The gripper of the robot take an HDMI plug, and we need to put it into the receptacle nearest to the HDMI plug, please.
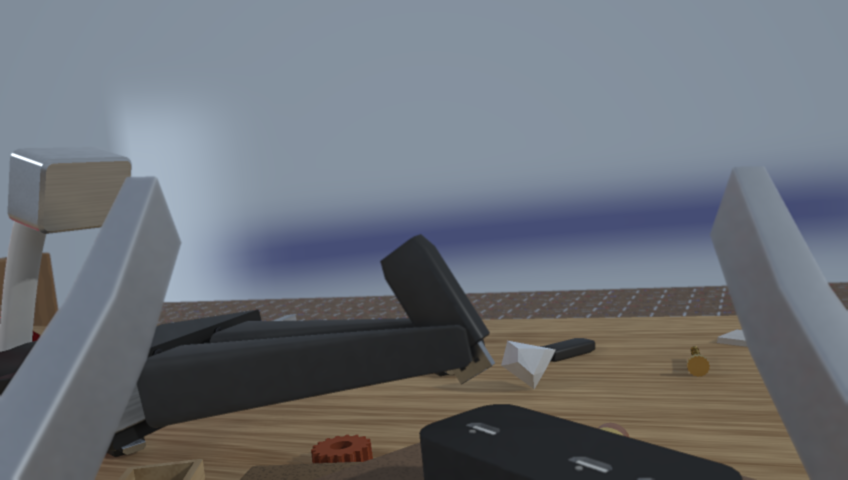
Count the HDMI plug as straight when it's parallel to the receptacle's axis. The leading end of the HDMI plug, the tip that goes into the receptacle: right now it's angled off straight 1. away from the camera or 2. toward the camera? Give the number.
2

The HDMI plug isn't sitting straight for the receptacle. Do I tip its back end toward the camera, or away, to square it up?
Toward

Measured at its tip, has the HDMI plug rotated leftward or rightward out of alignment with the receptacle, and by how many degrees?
Rightward, 27°

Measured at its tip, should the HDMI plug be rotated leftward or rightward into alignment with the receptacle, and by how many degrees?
Leftward, 27°
